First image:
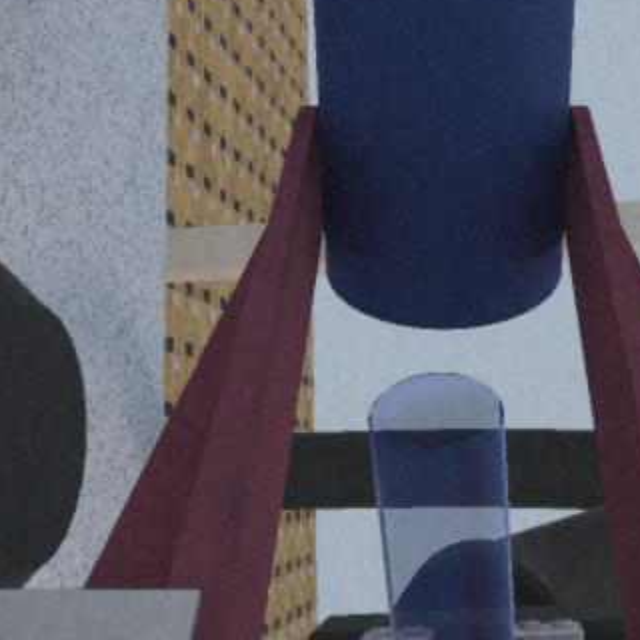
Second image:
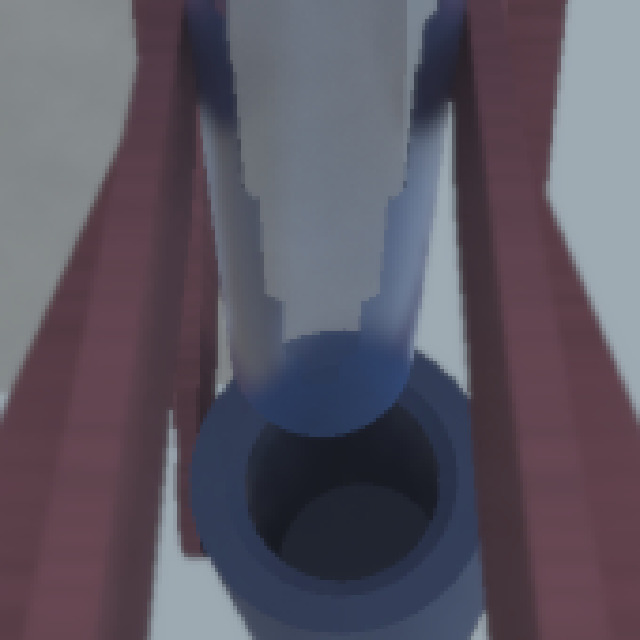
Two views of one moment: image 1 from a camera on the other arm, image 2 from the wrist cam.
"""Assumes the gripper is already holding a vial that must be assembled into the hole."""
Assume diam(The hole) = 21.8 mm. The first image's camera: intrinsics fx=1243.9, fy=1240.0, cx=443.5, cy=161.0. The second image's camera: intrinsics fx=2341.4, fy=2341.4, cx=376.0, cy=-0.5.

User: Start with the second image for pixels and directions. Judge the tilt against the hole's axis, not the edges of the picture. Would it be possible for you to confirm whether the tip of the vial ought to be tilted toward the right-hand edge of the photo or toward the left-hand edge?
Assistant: It ought to be tilted toward the right-hand edge.
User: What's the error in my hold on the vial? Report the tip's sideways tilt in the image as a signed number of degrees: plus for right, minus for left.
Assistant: -4°
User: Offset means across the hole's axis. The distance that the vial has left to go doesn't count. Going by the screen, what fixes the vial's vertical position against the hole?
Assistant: Bring it lower
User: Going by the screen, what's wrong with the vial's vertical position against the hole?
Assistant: It's high
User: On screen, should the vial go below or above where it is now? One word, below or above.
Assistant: below
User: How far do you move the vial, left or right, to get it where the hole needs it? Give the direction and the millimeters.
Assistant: 1 mm right
